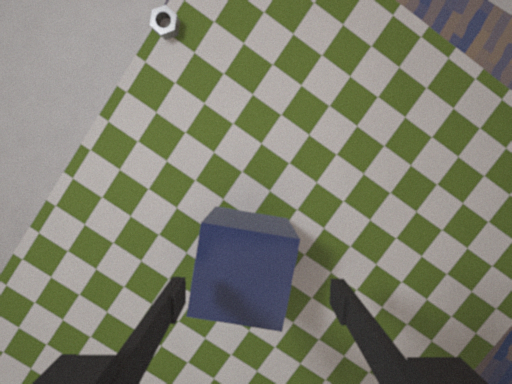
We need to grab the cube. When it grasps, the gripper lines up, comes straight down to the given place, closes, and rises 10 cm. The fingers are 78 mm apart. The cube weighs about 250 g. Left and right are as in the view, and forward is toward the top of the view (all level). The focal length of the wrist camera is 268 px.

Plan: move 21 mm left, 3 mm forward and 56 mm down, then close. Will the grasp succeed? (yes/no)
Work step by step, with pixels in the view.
Open fingertips: (177, 250) and (281, 252)
Their height above the table: 38 mm
Way in: a finger hits the cube at (288, 255).
Answer: no
